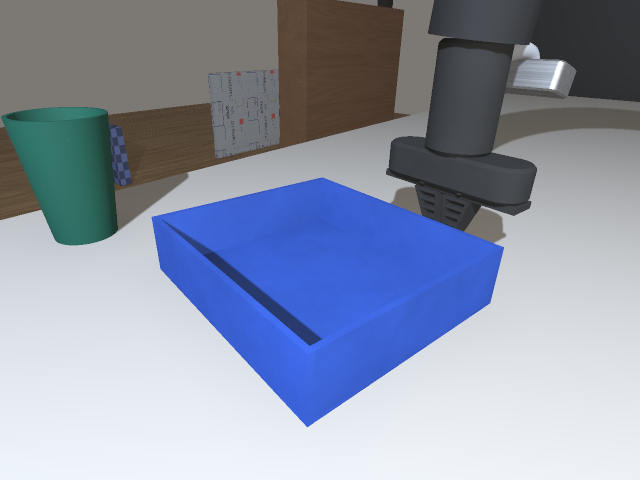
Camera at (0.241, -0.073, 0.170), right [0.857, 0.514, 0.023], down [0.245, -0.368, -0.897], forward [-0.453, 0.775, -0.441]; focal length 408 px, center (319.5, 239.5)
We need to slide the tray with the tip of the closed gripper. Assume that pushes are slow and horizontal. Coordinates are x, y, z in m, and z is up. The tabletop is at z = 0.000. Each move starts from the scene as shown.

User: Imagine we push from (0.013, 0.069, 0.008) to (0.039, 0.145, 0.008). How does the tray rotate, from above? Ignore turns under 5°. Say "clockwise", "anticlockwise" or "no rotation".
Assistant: clockwise

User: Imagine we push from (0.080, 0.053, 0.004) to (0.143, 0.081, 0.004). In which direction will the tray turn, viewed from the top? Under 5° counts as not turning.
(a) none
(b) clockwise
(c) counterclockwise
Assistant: c

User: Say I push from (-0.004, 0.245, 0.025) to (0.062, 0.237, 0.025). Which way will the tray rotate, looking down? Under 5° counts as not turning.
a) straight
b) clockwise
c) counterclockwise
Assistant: b

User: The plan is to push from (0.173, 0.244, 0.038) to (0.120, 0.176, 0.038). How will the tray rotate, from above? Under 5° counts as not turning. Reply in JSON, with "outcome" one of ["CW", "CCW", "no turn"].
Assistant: {"outcome": "no turn"}

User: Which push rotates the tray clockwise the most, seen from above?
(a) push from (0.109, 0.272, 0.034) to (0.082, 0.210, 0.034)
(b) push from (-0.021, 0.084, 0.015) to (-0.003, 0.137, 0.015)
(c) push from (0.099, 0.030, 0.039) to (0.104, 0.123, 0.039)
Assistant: (b)

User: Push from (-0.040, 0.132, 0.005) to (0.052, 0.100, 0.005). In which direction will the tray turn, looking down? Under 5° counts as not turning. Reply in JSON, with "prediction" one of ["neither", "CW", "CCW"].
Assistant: {"prediction": "CCW"}

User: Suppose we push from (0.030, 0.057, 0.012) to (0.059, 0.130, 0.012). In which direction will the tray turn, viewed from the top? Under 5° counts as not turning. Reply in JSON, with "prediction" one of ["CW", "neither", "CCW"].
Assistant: {"prediction": "CW"}

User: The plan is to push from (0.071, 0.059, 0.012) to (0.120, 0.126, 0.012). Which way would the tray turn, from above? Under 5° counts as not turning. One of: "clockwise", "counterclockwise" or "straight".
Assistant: counterclockwise

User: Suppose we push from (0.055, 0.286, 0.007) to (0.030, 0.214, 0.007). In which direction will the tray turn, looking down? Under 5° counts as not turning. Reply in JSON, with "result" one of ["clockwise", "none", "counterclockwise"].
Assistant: {"result": "counterclockwise"}

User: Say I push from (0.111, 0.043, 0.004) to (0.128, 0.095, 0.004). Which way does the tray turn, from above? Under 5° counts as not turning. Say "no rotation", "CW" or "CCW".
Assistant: CCW
